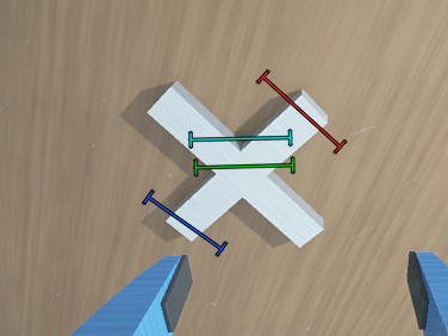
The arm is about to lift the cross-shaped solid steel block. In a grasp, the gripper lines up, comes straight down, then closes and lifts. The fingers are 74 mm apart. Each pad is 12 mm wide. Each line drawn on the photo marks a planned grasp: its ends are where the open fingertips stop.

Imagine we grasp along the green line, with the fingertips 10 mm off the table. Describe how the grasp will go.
It's held firmly, and lifts cleanly.
